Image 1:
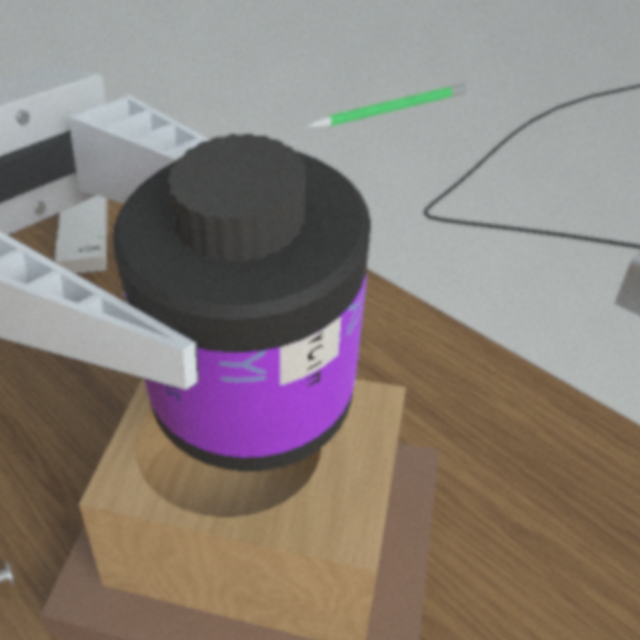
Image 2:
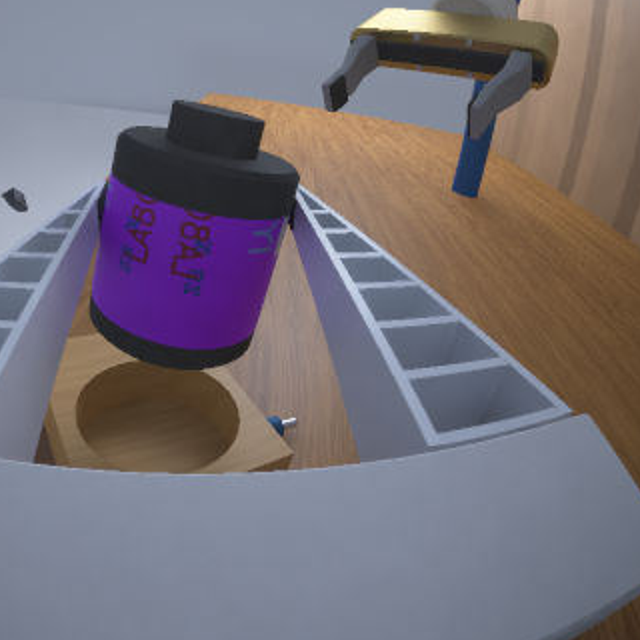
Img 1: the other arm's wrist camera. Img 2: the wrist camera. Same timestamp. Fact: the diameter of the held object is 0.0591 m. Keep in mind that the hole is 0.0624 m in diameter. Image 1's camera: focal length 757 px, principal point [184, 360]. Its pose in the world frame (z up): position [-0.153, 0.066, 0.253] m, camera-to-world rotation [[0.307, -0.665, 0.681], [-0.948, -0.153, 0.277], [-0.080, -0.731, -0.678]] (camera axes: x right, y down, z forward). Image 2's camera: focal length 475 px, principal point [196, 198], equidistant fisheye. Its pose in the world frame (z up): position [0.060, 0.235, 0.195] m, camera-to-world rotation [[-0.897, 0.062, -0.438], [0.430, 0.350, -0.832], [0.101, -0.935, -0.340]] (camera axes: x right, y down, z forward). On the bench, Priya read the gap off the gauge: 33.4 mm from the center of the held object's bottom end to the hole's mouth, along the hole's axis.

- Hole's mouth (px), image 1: [227, 439]
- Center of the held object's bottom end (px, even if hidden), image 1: [249, 388]
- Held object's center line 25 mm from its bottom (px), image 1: [246, 331]
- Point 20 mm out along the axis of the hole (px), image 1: [224, 397]
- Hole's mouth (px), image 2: [157, 411]
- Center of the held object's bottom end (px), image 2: [170, 323]
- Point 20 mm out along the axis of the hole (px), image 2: [160, 372]
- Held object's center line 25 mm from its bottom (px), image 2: [184, 261]
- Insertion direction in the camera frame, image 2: [-0.10, 0.93, 0.34]
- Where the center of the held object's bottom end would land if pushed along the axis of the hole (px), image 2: [164, 390]
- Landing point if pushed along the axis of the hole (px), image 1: [252, 461]

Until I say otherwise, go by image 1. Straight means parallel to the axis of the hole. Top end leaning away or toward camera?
toward

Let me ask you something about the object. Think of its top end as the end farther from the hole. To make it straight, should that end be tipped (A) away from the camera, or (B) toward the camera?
A

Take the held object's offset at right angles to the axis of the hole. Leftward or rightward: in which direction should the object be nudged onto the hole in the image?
Leftward

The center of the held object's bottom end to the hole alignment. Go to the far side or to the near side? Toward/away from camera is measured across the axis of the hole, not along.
Far side

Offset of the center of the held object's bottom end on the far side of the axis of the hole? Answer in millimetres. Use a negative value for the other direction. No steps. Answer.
-9.6

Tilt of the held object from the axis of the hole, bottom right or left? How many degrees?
1° right

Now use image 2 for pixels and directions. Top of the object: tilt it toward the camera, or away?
Toward

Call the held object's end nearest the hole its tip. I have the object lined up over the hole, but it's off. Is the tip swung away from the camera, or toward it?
Toward the camera.
